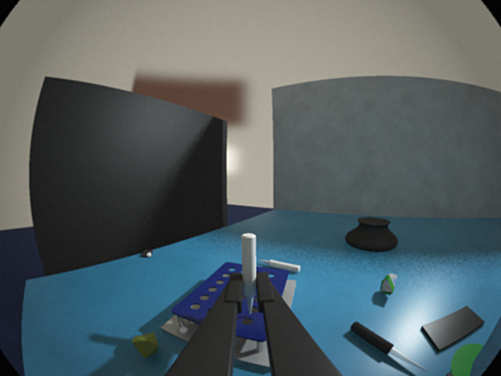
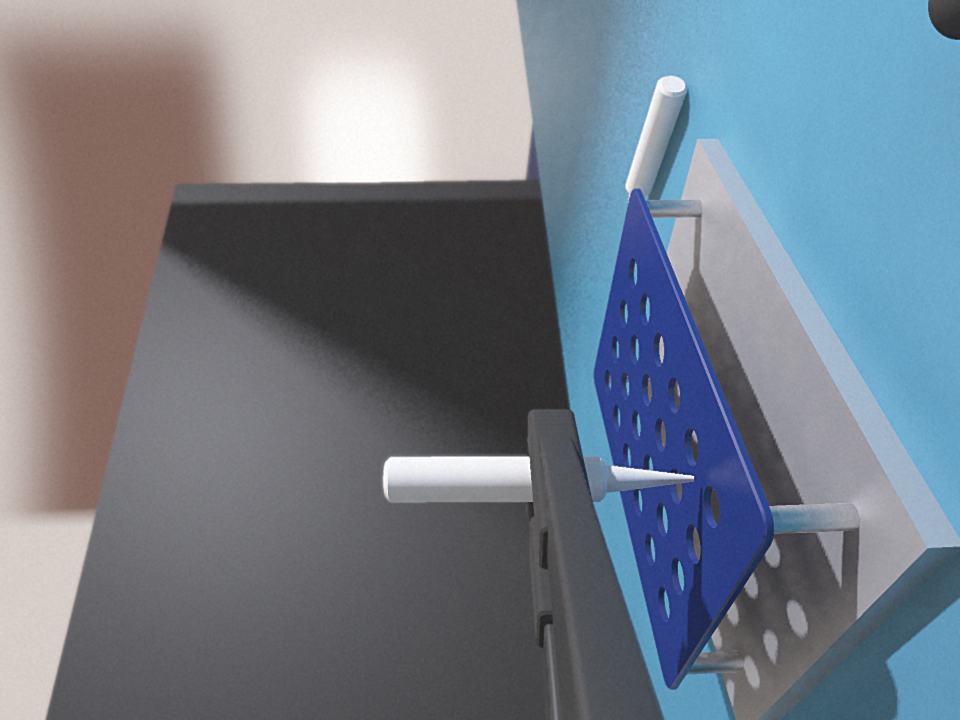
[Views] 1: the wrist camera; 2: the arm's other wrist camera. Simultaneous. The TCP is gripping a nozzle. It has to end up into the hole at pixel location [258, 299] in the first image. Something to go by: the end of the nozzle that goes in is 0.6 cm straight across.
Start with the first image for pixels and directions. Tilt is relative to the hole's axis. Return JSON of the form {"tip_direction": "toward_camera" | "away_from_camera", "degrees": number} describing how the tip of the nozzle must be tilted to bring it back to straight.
{"tip_direction": "away_from_camera", "degrees": 4}

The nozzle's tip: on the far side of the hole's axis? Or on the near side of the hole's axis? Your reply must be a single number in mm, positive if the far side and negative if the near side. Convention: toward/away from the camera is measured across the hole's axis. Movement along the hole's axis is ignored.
-22.6

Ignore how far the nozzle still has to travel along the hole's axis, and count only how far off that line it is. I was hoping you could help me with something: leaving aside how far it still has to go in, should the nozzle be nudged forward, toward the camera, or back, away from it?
back

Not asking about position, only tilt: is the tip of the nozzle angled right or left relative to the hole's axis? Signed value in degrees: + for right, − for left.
1
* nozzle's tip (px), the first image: [250, 314]
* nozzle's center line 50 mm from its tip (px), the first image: [248, 257]
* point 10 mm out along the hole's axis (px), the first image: [258, 290]
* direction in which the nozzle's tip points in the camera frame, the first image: [0.02, 1.00, -0.02]
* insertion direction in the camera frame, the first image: [0.00, 1.00, 0.06]
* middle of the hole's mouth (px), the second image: [673, 395]
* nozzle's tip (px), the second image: [693, 478]
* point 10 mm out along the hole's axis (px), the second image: [632, 396]
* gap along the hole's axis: 1.8 mm
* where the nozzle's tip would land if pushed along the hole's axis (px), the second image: [701, 478]
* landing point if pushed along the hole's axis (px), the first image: [250, 315]

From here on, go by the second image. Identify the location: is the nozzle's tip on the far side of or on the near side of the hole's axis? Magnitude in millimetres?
near side, 14.3 mm

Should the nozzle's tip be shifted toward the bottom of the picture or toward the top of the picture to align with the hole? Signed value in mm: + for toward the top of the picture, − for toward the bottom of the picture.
18.9

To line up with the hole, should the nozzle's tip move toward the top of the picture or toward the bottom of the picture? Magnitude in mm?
up, 18.9 mm
